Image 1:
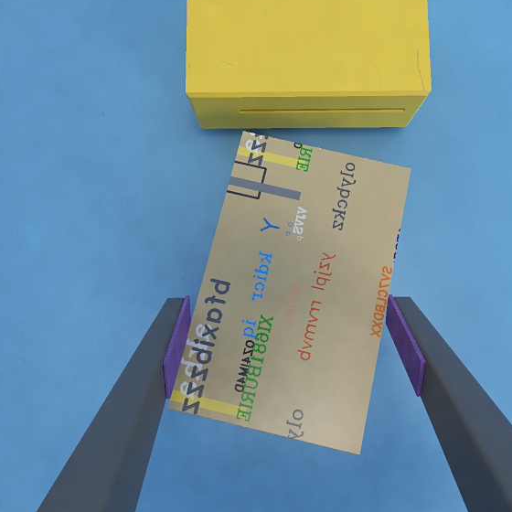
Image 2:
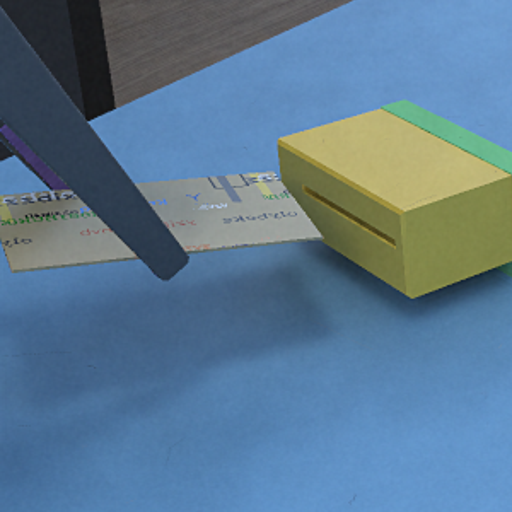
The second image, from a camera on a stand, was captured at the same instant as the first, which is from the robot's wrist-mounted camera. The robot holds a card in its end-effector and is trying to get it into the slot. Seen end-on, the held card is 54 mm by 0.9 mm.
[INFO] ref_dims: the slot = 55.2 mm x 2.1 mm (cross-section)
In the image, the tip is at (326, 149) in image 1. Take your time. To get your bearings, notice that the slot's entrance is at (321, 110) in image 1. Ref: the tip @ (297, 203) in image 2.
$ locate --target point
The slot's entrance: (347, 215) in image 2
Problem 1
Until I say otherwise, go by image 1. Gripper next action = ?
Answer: Swing the card's tail end 13° right and 8° to the far side, pivoting on its tip. Move the card 1.3 mm left and 9.4 mm to the far side. Then slide it straight in.
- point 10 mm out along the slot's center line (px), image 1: (322, 139)
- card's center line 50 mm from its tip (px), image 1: (291, 304)
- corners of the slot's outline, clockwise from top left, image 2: (303, 186), (393, 240), (394, 246), (303, 191)
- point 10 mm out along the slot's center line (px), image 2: (319, 224)
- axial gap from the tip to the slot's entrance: 16.8 mm
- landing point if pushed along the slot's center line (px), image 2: (345, 188)
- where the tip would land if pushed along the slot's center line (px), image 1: (325, 98)

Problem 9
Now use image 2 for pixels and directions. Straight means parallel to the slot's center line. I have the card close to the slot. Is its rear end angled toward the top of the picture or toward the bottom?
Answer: Top

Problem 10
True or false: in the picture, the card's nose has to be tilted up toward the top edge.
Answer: True
